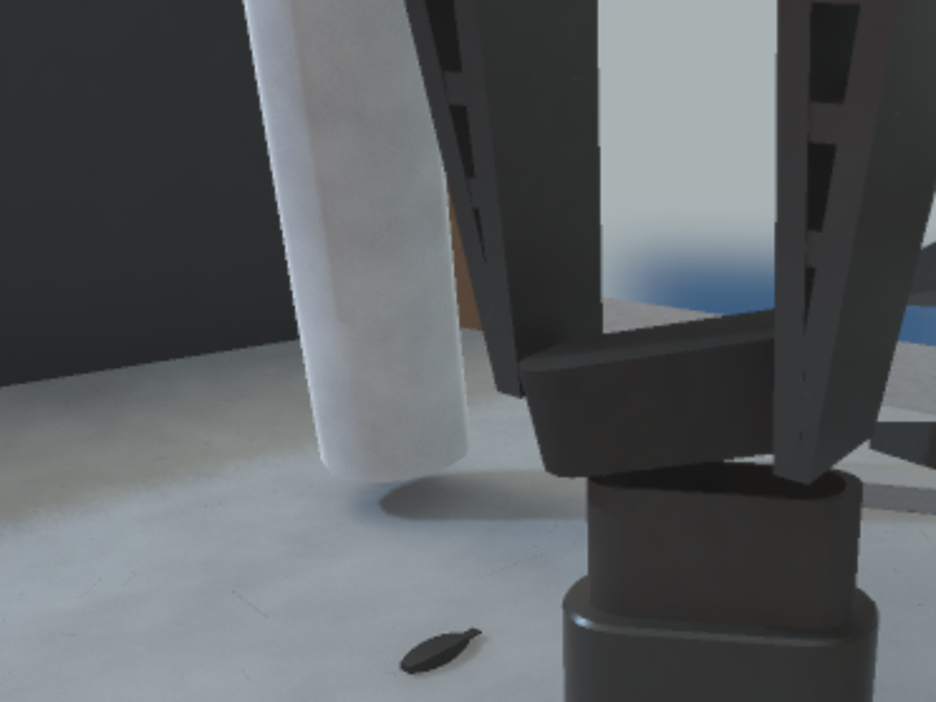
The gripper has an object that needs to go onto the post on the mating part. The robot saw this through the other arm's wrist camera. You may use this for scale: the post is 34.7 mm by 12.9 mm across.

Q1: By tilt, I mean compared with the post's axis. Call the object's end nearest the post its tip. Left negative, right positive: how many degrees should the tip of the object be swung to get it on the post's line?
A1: -12°
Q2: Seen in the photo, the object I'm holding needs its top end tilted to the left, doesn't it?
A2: No
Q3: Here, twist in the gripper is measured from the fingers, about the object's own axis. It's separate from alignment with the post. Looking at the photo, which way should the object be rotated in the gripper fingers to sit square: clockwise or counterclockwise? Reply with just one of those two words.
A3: clockwise
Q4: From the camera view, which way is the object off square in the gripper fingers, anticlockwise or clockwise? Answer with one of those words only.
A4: anticlockwise
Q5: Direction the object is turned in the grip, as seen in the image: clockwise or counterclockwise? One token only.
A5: counterclockwise
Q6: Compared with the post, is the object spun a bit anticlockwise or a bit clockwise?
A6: clockwise
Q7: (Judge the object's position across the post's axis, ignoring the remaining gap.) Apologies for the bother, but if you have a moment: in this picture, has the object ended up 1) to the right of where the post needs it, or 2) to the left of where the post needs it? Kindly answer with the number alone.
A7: 2
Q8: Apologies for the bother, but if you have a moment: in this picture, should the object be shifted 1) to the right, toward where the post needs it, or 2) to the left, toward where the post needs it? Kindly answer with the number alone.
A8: 1
